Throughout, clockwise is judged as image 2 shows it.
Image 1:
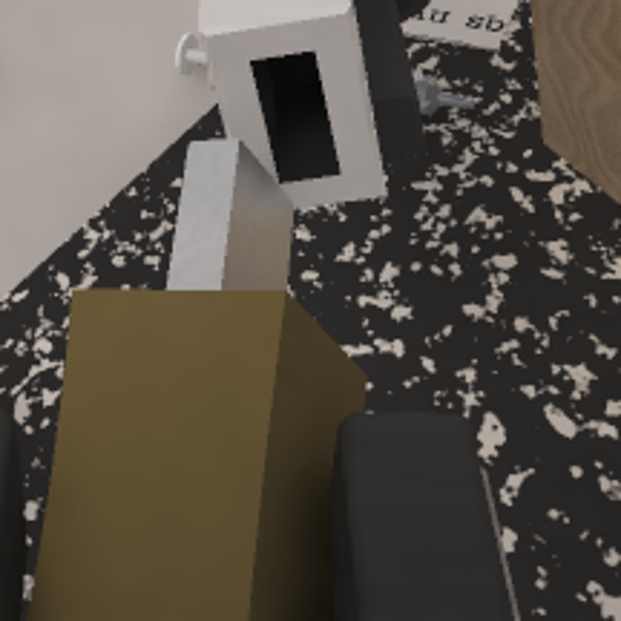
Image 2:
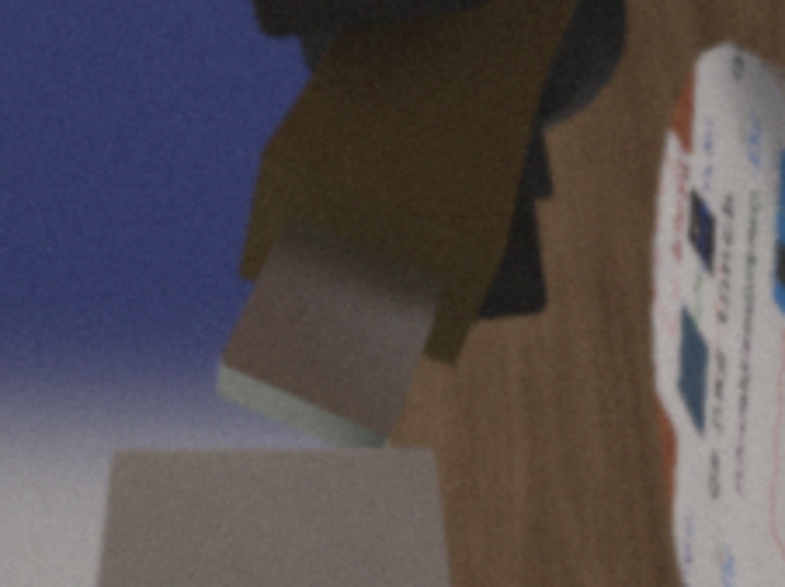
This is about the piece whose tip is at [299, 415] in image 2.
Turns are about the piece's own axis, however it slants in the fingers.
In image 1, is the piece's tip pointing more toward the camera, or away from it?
Away
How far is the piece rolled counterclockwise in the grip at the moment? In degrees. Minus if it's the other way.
-25.0
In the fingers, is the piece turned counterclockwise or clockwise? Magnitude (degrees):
25.0° clockwise
